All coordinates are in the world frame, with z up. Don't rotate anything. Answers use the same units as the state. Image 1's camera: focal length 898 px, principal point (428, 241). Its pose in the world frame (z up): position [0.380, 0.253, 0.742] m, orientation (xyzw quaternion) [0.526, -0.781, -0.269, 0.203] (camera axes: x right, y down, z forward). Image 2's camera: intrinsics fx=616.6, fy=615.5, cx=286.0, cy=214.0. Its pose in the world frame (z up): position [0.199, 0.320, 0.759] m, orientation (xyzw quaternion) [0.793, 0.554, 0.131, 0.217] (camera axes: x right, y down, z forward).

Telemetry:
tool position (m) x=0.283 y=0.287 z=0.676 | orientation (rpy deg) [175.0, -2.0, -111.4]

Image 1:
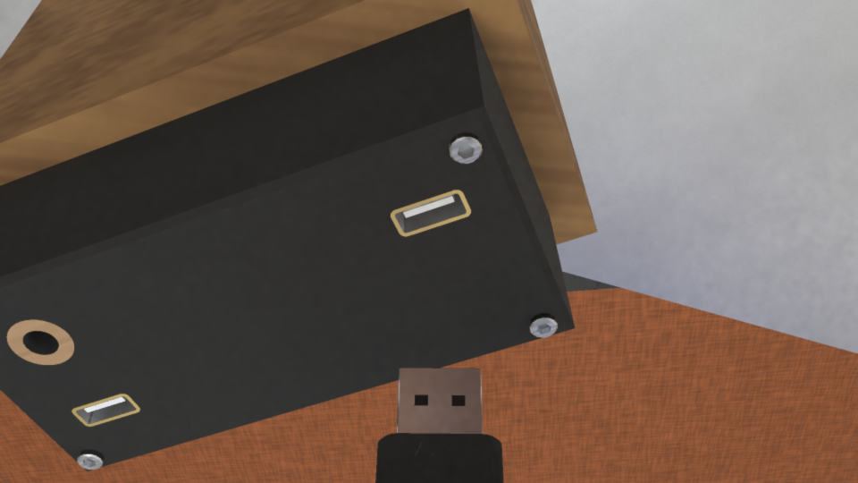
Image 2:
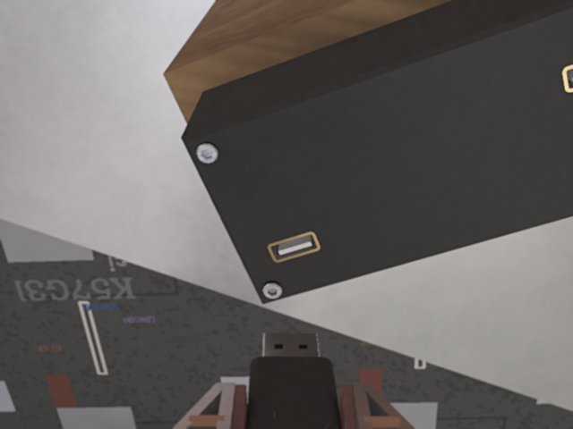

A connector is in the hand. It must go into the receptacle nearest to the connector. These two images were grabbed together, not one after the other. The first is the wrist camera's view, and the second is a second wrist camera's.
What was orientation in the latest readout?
[175.0, -2.0, -111.4]

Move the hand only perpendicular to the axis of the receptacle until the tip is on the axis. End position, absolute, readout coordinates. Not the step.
x=0.283 y=0.287 z=0.676
